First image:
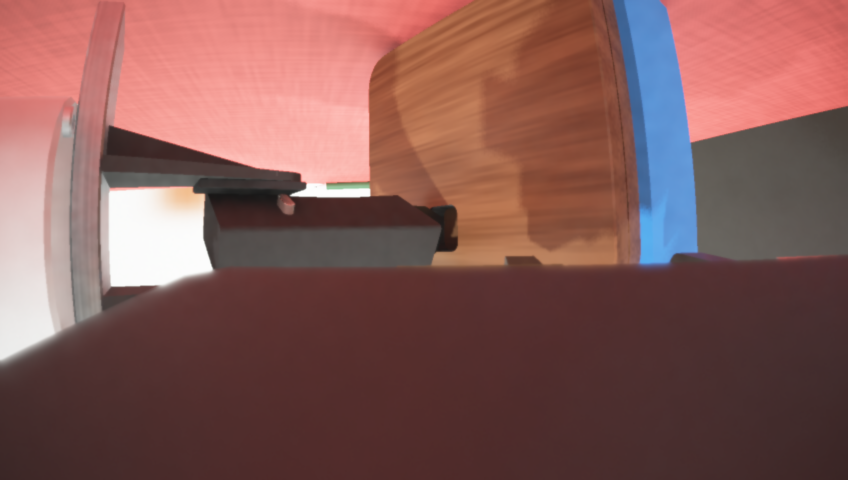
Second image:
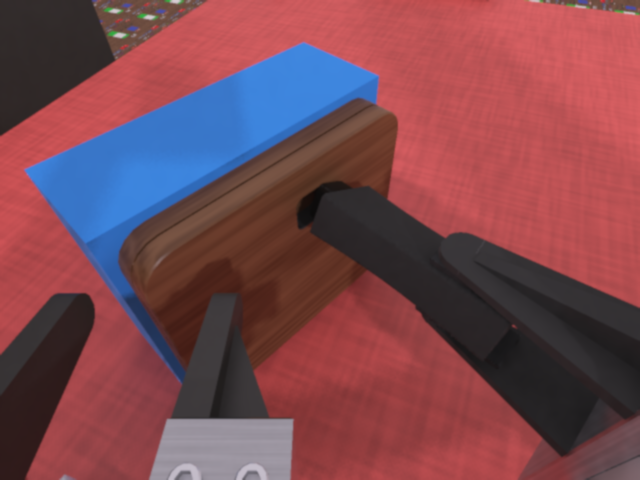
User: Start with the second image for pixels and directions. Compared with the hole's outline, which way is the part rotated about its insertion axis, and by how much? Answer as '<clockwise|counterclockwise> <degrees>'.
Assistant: clockwise 26.5
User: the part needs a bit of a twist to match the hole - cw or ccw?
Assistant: ccw
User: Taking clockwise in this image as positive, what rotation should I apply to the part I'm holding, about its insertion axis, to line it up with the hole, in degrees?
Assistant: -26.5°
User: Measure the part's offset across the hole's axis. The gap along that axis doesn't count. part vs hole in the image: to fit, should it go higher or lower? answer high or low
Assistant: low
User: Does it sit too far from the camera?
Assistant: Yes.
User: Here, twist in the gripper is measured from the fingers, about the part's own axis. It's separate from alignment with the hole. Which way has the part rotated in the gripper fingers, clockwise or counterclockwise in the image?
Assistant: Clockwise
